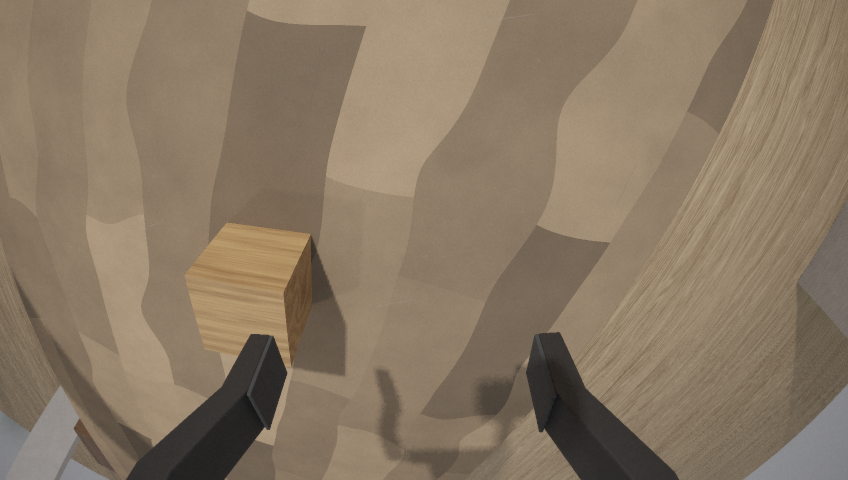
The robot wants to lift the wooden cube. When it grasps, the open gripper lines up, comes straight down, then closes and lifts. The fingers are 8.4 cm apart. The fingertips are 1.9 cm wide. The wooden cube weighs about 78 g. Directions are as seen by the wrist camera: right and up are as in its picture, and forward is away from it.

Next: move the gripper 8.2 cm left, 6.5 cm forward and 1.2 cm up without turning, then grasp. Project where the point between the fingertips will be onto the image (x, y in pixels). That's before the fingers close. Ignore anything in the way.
(251, 291)

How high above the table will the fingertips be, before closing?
3.1 cm

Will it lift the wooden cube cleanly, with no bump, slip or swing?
Yes.
